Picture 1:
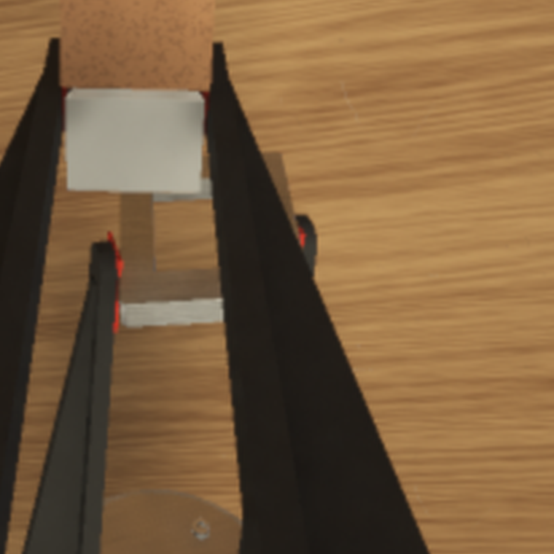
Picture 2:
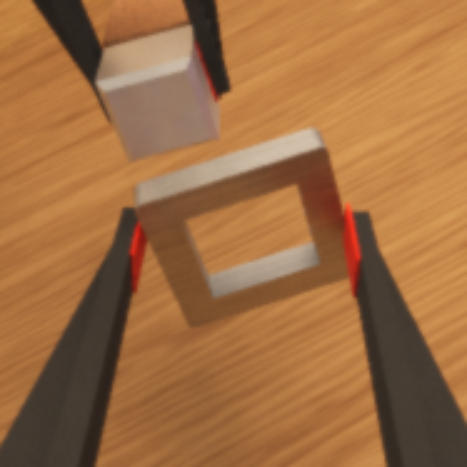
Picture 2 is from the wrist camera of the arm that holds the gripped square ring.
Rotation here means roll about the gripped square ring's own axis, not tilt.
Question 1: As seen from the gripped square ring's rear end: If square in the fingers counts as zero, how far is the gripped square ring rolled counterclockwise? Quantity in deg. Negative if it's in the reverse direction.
+15.1
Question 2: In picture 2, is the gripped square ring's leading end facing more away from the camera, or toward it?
Away
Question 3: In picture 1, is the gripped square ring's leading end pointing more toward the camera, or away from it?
Toward
